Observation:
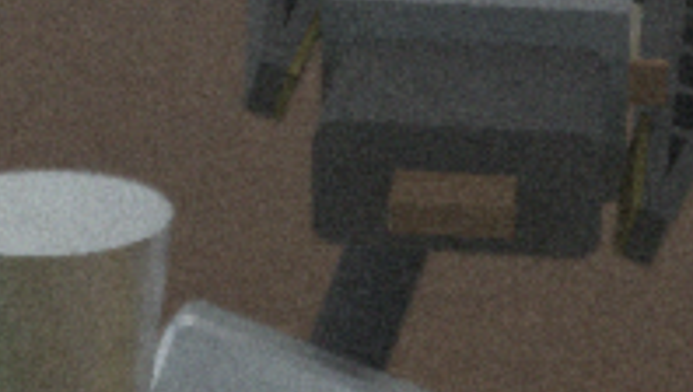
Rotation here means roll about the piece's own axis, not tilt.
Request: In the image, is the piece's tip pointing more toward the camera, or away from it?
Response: toward
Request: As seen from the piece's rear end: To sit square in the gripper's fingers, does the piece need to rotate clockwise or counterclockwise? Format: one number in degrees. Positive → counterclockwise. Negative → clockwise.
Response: +19
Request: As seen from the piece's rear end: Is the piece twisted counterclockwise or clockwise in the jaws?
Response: clockwise
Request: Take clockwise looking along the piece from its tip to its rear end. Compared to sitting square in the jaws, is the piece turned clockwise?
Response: no
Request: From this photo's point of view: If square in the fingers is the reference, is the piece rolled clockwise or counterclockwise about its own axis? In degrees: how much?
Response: counterclockwise, 19 deg
